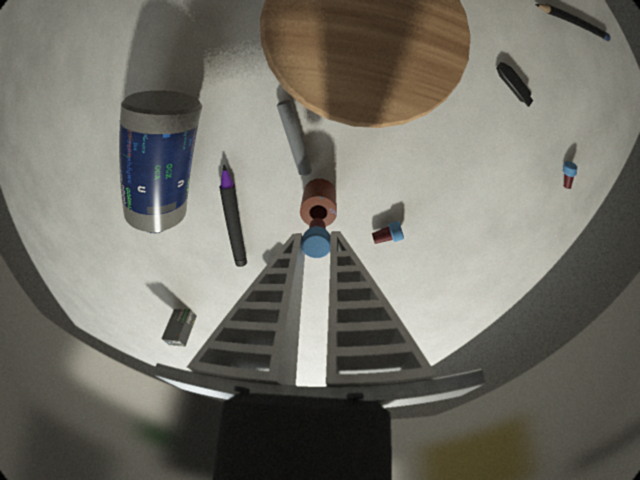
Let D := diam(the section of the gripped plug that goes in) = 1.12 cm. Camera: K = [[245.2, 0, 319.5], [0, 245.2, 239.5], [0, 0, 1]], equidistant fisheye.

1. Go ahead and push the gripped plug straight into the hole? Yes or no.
No. Swing the gripped plug's rear end 7.3° farther from the camera, pivoting on its tip. Then push it straight in.
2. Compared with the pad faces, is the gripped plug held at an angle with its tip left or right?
Left
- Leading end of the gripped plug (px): [317, 225]
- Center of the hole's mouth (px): [318, 212]
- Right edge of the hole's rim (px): [327, 213]
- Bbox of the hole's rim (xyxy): [309, 205, 327, 220]
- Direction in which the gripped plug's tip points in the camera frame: [0.02, -0.53, 0.85]
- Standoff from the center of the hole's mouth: 14.1 mm
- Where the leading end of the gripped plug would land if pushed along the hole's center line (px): [318, 212]
